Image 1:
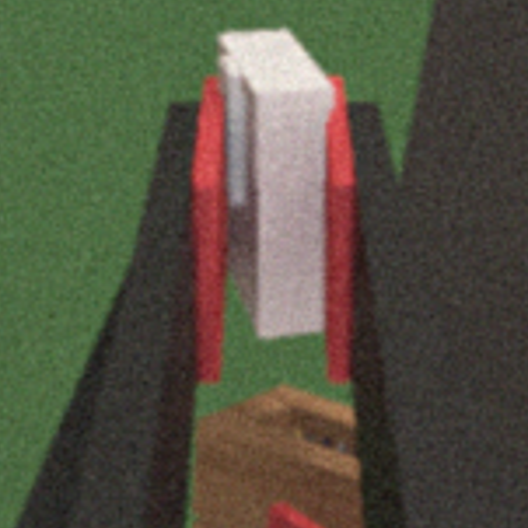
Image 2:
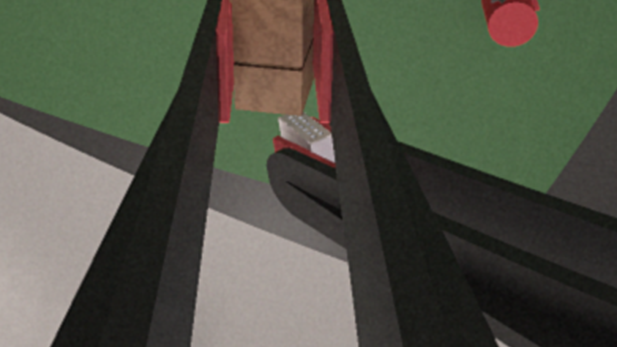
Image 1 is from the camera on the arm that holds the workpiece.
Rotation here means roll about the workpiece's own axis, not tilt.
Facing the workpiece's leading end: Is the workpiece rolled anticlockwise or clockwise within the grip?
clockwise
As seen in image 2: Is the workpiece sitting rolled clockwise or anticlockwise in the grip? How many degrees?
clockwise, 12°
